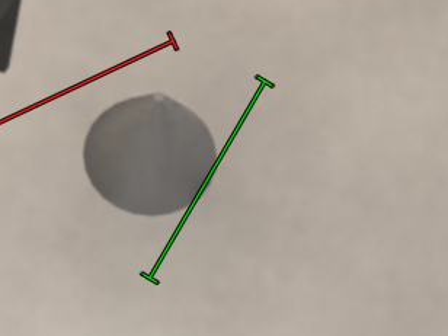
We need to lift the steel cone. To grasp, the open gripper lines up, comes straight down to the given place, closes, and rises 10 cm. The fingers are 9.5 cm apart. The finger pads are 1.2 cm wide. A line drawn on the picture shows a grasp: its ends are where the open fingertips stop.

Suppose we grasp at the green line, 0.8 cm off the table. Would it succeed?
No
